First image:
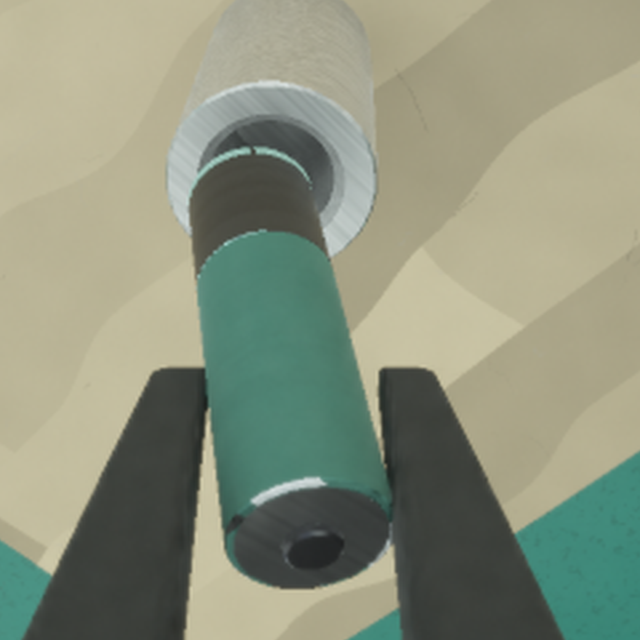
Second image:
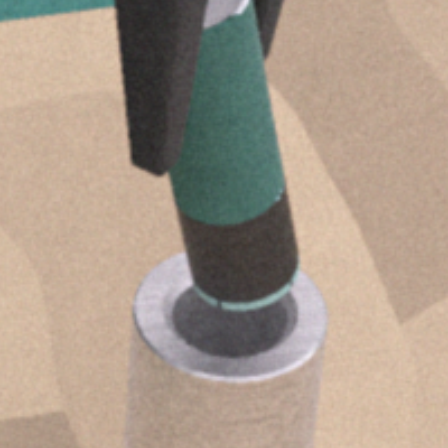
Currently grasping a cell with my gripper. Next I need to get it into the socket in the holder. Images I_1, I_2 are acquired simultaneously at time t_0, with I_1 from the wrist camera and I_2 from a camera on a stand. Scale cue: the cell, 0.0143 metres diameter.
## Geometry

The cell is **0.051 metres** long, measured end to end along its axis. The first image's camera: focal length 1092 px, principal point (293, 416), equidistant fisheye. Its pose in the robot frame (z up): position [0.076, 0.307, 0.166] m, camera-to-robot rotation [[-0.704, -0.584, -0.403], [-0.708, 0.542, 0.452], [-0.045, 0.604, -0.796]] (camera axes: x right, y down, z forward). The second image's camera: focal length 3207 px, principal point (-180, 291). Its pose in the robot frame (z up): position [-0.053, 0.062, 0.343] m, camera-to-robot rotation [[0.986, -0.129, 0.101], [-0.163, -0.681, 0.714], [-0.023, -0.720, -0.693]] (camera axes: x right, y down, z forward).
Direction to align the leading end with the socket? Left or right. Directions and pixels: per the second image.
left

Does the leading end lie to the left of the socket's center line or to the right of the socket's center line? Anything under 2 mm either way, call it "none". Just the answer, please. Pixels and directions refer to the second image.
none

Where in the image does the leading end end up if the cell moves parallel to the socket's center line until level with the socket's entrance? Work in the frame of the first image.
(253, 177)

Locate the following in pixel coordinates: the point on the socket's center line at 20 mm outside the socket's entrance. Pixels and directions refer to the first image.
(258, 264)

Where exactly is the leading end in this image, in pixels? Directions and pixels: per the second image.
(245, 270)

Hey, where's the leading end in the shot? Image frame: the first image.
(249, 199)

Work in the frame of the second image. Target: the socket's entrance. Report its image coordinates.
(230, 310)

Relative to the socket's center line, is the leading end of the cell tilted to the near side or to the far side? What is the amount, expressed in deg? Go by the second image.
far side, 5.7°

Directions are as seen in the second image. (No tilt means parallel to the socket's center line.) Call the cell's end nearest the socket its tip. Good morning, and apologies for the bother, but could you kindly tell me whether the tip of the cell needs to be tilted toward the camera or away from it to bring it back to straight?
Toward

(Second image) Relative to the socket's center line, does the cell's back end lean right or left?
left

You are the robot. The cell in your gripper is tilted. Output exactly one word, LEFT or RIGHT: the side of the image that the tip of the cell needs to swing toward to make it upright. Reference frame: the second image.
LEFT

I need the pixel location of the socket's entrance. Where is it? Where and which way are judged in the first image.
(270, 183)

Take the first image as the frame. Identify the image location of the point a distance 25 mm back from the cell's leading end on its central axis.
(275, 340)

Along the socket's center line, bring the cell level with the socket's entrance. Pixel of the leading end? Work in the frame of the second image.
(242, 303)

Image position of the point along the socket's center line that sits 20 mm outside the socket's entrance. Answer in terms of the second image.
(240, 197)

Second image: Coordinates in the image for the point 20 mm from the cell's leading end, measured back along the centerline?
(224, 165)

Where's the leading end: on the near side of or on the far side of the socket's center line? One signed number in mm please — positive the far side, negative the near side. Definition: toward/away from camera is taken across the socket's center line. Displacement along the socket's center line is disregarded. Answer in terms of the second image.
1.5

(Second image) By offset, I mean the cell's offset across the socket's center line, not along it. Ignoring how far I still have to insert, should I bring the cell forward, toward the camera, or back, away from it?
I should bring it forward.

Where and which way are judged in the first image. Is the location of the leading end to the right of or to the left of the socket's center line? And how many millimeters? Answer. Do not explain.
left, 2.1 mm

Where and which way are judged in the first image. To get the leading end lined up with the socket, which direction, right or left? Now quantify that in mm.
right, 2.1 mm
